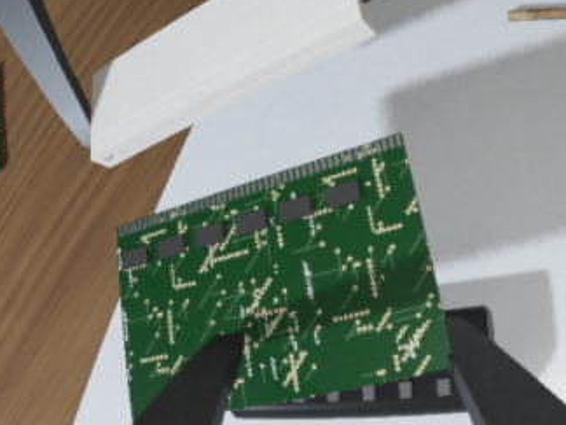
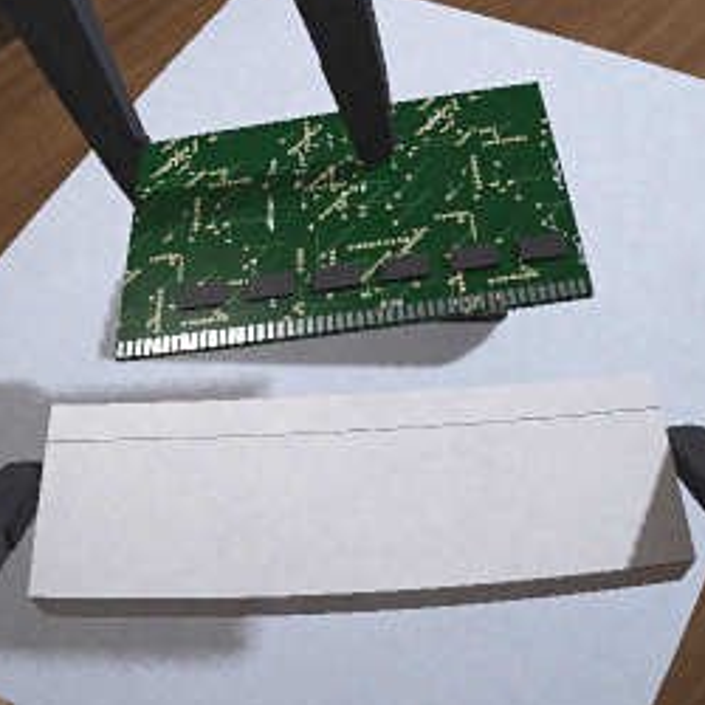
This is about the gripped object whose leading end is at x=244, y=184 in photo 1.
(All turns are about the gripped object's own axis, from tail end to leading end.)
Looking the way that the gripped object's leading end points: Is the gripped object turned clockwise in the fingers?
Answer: no
